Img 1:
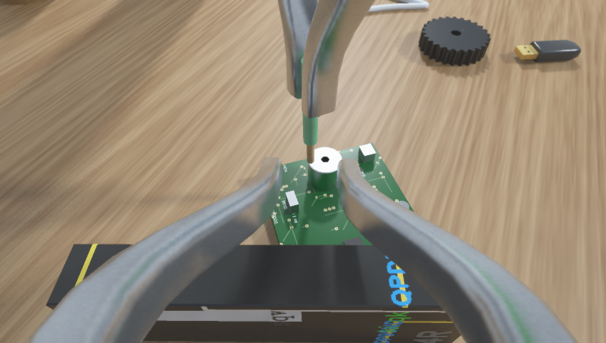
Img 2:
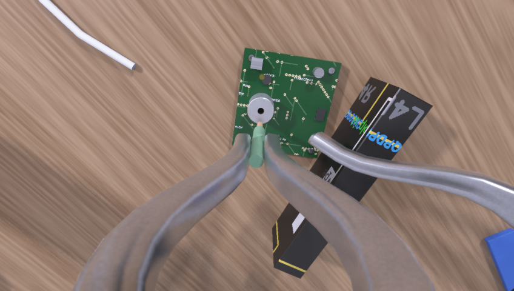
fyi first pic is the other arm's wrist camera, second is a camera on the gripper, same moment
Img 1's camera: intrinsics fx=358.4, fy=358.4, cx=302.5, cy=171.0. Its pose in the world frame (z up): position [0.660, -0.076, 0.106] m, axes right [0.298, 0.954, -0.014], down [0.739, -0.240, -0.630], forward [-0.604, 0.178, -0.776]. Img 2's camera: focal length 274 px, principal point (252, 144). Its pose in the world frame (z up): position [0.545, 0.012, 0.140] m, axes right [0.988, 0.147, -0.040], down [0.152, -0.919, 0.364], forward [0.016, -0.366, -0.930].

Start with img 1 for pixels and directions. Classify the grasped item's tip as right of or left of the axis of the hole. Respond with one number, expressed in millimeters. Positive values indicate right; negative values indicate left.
-7.2
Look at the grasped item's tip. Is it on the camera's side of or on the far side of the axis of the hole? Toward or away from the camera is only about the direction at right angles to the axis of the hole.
camera's side
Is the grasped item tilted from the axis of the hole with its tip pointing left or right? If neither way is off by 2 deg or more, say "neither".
neither
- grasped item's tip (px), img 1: (310, 161)
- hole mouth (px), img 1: (325, 159)
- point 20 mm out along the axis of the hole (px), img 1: (326, 130)
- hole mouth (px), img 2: (260, 111)
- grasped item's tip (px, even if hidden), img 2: (259, 124)
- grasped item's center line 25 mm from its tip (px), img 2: (258, 137)
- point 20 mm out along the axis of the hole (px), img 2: (260, 119)
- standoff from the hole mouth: 2.2 mm
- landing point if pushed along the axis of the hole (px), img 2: (259, 123)
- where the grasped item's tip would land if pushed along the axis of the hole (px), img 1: (310, 164)
